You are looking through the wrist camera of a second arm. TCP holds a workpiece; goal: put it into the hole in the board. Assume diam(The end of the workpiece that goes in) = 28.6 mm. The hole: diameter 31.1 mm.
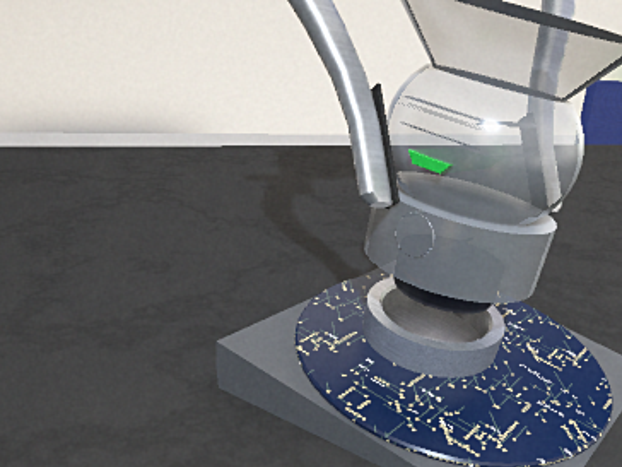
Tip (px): (442, 291)
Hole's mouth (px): (436, 310)
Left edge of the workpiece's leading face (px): (395, 278)
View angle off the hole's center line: 62°
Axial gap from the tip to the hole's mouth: 6.2 mm
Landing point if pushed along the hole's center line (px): (437, 310)
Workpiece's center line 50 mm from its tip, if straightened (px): (496, 95)

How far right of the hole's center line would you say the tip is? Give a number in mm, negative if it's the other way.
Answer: 0.3

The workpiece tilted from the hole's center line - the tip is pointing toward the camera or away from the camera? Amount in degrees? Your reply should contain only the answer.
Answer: Toward, 6°

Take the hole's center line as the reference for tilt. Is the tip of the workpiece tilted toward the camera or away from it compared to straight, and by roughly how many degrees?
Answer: Toward the camera, 6°
